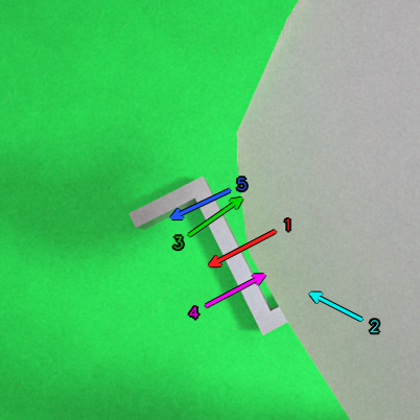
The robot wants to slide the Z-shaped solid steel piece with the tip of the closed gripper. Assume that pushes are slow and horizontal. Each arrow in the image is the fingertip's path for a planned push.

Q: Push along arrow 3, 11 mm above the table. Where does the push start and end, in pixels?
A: From [189, 234] to [240, 199]

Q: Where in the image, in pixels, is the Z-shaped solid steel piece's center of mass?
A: [233, 253]

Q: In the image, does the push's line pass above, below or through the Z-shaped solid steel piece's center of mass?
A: Above it

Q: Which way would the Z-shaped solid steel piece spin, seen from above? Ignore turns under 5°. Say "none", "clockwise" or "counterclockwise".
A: clockwise
